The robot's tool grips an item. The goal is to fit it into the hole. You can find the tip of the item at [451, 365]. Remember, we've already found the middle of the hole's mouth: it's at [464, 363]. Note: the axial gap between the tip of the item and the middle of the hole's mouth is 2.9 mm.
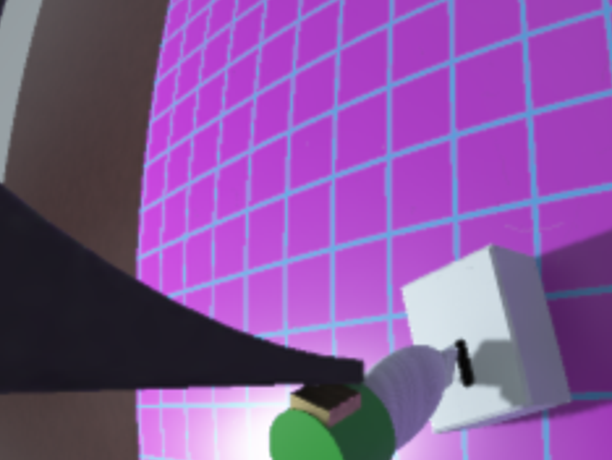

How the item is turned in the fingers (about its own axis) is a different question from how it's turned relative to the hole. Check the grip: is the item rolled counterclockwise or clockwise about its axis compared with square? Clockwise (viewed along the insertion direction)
clockwise

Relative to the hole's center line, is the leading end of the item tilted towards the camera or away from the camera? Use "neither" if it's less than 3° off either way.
away

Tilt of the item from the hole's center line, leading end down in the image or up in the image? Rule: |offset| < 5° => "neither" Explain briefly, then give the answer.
Leading end at [451, 365]
50 mm back along its center line: [318, 454]
If it were straight, that would be at [288, 364]
The difference has a component of 89.5 px down in the image
At about 5.46 px/mm, that's 89.5 / 5.46 = 16.4 mm
Its rear end leans asin(16.4 / 50) = 19° that way, so its leading end points up in the image
So: up

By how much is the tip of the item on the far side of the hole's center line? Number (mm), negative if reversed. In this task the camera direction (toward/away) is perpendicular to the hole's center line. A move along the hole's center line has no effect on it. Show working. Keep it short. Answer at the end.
Leading end at [451, 365], hole at [464, 363]
Gap along the axis ≈ 2.9 mm
Pushed straight in, it lands at [458, 365]
Its miss has a component of 5.9 px away from the camera
Scale that way ≈ 3.27 px/mm
Offset = 5.9 / 3.27 = 1.8 mm
So: 1.8

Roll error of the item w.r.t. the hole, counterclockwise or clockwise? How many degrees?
clockwise, 37°

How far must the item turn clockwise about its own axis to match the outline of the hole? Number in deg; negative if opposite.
-37

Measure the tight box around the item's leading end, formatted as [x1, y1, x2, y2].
[444, 345, 457, 384]

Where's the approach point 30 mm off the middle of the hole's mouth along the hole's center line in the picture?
[380, 362]
